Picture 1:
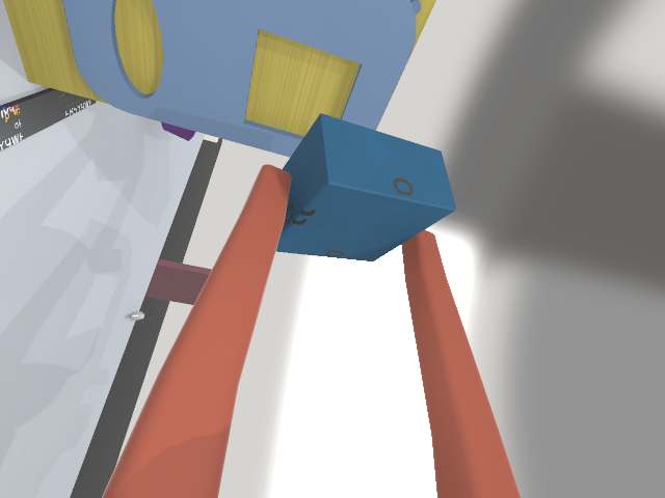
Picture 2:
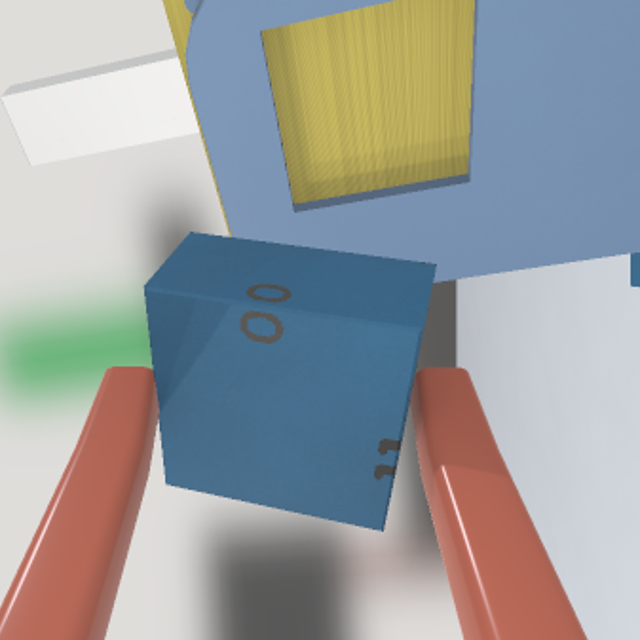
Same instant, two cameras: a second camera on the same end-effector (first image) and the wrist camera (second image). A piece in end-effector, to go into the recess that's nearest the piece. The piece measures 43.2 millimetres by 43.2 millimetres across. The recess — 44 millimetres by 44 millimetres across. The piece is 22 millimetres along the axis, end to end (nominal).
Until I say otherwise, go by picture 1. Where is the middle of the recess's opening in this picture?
(299, 95)
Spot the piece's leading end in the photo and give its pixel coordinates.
(348, 173)
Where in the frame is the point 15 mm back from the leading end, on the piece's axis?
(353, 212)
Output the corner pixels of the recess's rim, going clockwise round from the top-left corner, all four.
(258, 28), (362, 64), (330, 148), (243, 123)
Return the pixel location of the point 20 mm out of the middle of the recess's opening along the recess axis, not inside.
(295, 119)
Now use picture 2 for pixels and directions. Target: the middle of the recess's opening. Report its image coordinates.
(373, 112)
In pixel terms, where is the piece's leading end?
(302, 352)
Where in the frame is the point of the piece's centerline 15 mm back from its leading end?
(283, 397)
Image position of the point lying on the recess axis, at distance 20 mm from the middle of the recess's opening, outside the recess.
(381, 161)
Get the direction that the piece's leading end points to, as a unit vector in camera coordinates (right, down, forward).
[0.29, -0.64, 0.71]
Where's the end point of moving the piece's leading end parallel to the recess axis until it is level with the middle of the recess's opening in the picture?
(298, 173)
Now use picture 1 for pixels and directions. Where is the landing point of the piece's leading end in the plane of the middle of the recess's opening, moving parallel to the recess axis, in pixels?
(347, 85)
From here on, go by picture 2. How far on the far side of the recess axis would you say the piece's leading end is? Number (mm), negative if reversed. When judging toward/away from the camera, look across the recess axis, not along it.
12.2
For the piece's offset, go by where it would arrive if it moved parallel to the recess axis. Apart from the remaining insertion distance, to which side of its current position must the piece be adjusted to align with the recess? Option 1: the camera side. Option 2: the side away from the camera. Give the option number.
1
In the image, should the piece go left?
No
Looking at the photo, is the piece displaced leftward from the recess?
Yes
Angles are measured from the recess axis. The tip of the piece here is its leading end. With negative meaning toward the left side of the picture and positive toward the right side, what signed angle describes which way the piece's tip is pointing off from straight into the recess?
+13°
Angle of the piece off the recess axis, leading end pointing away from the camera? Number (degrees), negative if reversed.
14
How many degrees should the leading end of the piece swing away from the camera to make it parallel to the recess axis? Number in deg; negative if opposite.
-14
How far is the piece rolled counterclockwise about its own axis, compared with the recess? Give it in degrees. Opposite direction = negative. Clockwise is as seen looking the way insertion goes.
-11
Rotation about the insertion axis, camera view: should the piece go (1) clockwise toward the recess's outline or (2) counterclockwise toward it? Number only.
2
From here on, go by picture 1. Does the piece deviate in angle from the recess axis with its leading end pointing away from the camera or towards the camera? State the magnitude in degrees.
17° towards
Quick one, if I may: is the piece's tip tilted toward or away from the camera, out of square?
Toward
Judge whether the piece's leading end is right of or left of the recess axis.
right
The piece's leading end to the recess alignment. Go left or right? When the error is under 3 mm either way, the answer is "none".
left
